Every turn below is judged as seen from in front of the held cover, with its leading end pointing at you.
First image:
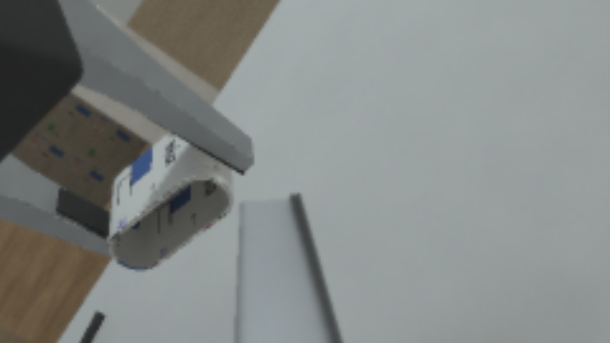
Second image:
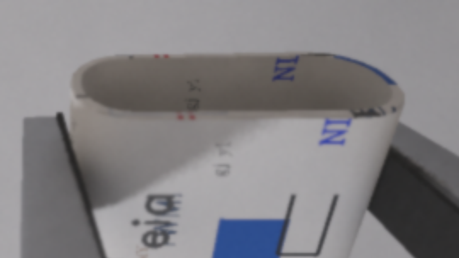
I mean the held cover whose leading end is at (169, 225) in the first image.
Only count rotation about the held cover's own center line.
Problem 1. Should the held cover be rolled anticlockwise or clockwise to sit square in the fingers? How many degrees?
Anticlockwise, 7°

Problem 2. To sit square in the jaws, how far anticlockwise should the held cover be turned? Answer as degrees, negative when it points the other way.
7
